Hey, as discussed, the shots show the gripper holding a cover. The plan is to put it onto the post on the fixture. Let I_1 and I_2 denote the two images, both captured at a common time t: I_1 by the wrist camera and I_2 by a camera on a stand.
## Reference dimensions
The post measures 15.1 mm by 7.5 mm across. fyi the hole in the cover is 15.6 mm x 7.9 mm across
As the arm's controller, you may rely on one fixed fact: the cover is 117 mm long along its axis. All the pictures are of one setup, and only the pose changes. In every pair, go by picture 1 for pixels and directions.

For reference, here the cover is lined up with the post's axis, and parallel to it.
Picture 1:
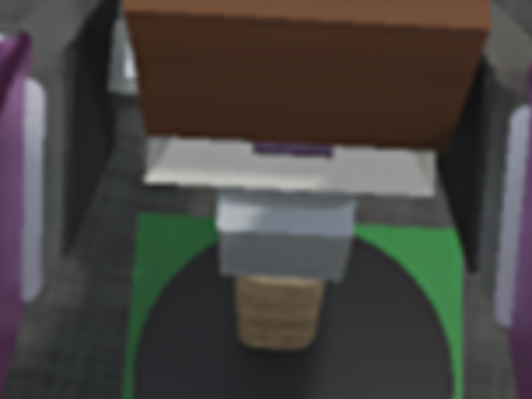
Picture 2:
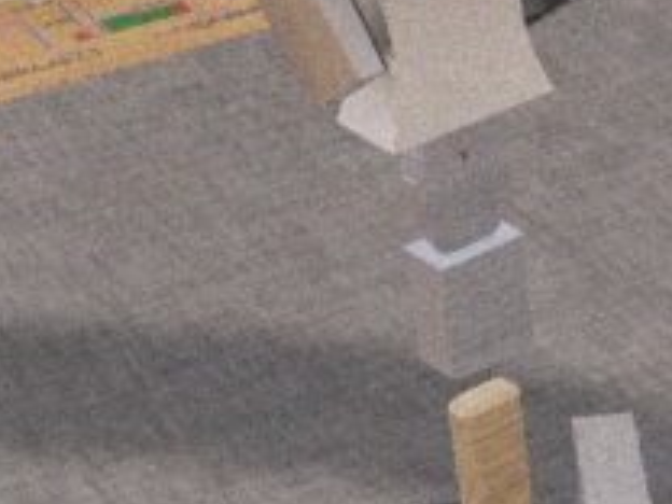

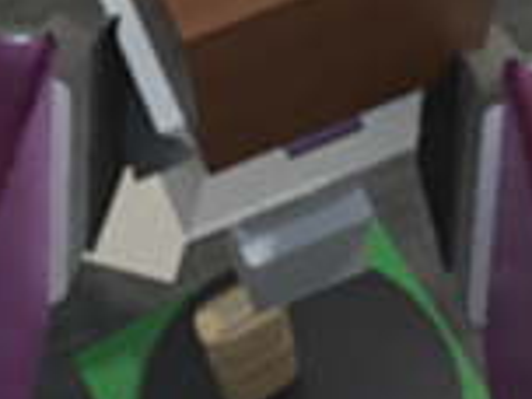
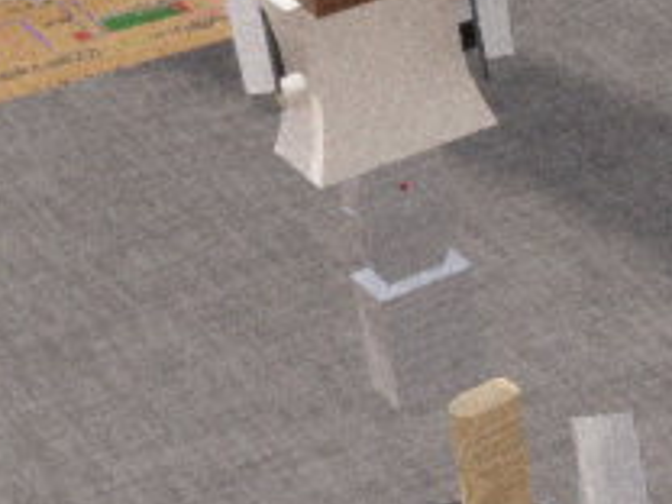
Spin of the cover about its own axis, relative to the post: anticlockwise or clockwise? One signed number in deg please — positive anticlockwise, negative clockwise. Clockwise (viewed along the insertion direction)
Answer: -6

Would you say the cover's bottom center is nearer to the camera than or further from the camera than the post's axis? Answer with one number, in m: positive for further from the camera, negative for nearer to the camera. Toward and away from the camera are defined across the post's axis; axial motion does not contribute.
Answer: +0.0030

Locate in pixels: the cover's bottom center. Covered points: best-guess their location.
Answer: (298, 260)

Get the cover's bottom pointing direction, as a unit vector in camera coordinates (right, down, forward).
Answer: [0.02, 0.44, 0.90]

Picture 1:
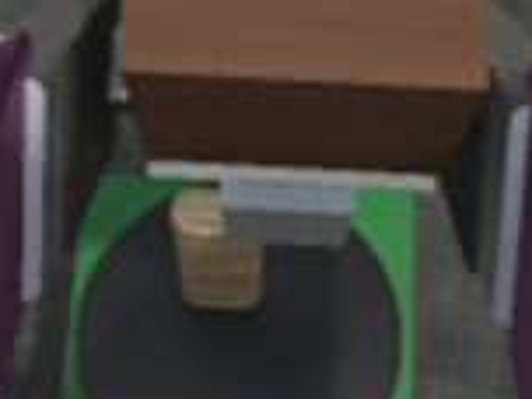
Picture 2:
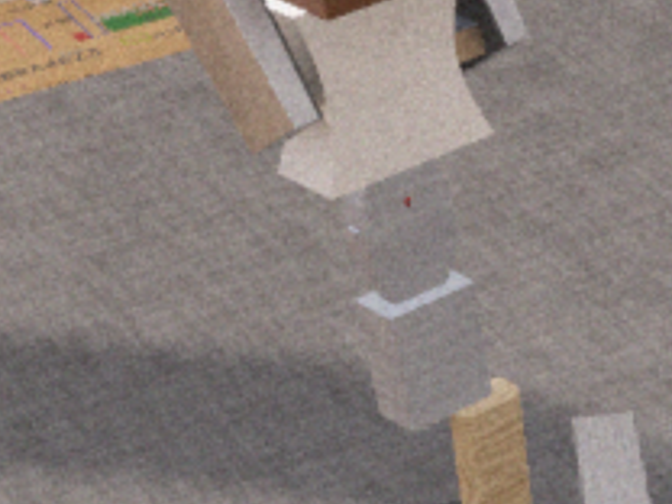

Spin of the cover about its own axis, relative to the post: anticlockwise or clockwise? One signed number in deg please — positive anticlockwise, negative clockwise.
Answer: 0

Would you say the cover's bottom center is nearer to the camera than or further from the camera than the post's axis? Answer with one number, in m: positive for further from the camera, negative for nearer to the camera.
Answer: -0.0004

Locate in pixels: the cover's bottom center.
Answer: (285, 207)

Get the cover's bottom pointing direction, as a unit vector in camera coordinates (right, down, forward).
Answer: [-0.02, 0.32, 0.95]

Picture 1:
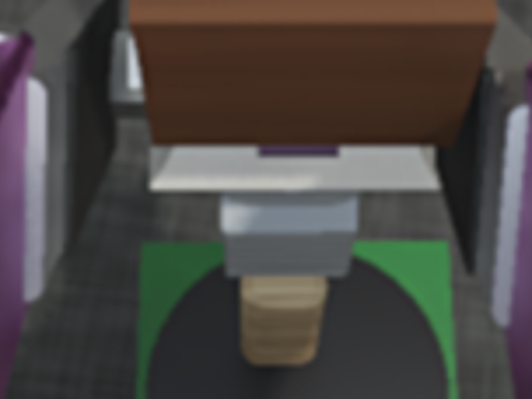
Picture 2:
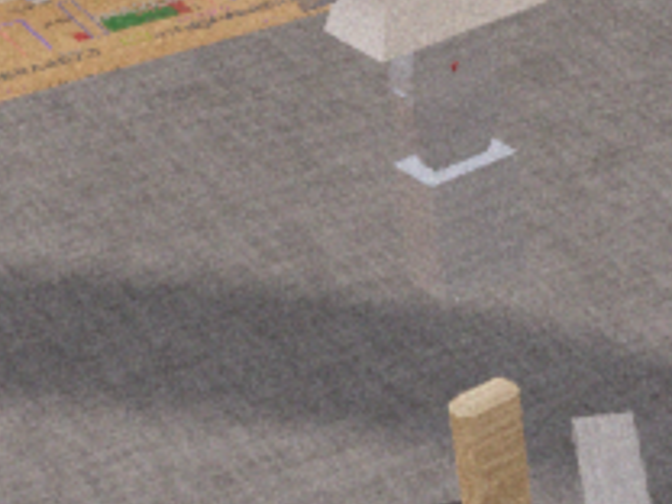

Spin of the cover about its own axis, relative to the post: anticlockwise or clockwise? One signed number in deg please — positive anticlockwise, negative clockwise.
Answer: 0

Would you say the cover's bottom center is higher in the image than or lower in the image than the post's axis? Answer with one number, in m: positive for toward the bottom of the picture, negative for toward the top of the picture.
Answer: -0.0001

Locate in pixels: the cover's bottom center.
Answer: (286, 240)

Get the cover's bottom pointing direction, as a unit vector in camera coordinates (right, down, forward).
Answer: [-0.02, 0.39, 0.92]

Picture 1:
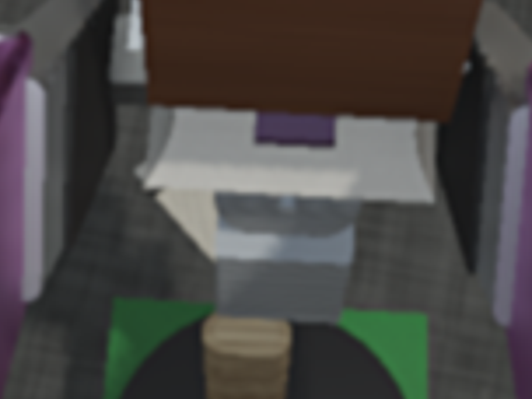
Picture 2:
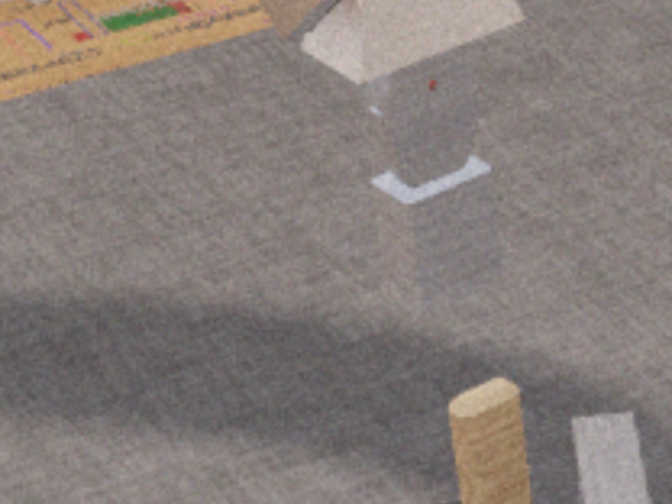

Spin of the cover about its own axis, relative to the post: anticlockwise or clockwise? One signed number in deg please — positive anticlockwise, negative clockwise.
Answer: 0

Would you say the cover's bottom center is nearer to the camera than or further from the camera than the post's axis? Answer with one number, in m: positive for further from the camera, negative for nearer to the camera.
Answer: -0.0007

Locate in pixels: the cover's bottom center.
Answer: (279, 285)

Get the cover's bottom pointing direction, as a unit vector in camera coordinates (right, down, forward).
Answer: [-0.04, 0.50, 0.87]

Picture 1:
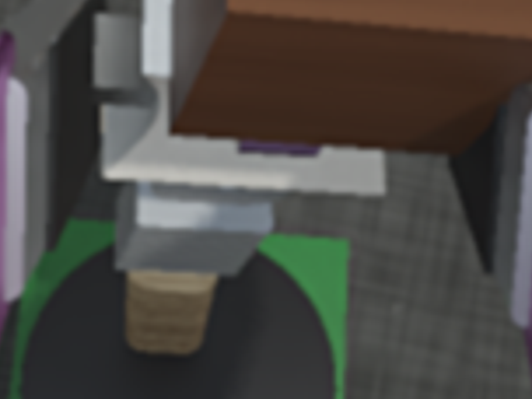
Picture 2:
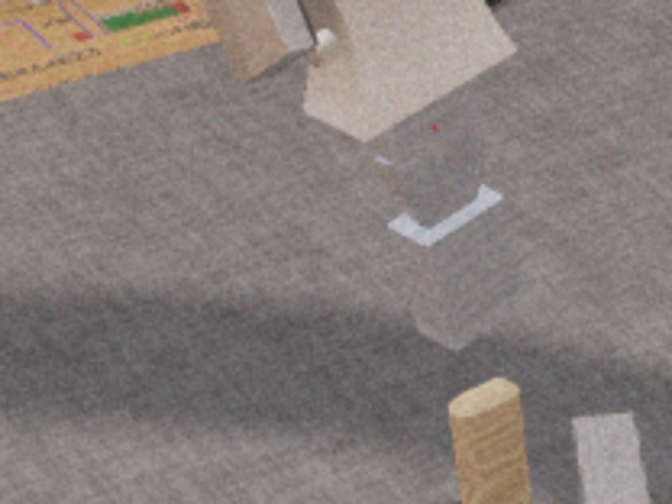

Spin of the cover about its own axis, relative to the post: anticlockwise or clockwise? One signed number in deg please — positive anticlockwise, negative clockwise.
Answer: +3

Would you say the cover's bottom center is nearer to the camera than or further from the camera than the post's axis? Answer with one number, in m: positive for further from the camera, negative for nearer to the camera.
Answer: 0.0000

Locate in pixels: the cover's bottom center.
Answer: (177, 237)

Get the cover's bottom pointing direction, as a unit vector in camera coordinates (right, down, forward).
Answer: [-0.24, 0.39, 0.89]
